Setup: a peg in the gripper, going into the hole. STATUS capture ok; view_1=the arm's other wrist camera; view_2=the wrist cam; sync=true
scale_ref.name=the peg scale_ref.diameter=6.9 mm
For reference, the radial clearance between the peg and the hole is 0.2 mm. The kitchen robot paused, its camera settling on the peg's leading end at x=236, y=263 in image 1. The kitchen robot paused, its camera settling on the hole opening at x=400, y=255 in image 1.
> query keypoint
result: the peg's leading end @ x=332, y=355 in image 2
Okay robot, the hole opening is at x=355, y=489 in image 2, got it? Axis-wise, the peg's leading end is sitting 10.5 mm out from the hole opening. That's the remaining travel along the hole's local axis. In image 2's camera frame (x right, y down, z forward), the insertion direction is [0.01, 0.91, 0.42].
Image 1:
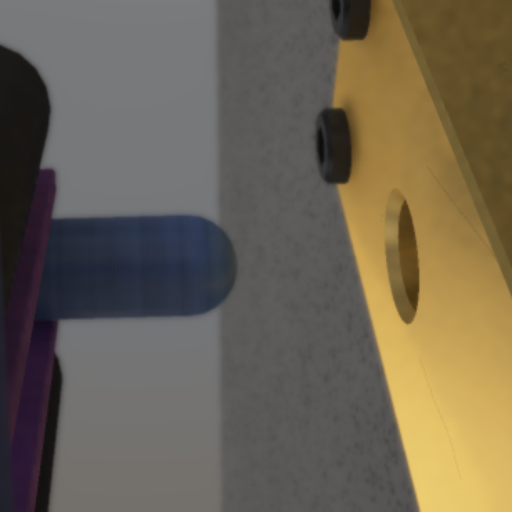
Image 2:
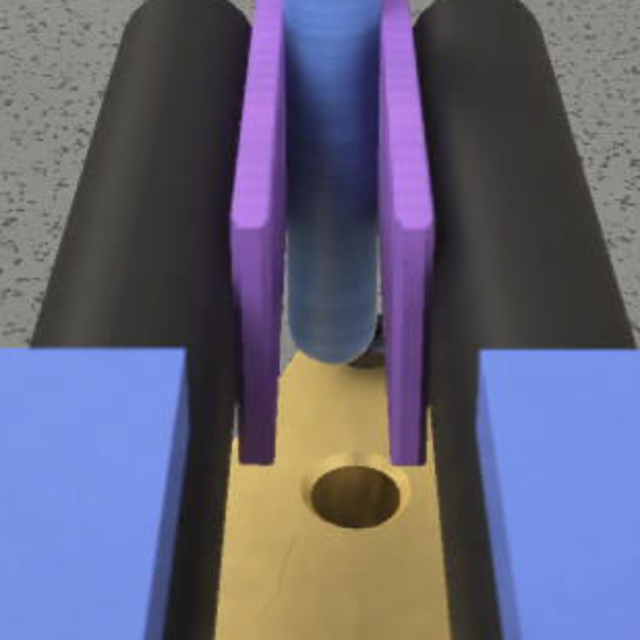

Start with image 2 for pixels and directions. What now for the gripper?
Shift the peg 2 mm right and 3 mm to the near side. Then slide it straight in.
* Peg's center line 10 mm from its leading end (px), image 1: x=93, y=267
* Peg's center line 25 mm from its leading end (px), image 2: x=332, y=69
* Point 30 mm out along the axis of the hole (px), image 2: x=358, y=159
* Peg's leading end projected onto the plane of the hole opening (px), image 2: x=332, y=461
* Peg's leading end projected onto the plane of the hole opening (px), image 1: x=388, y=259
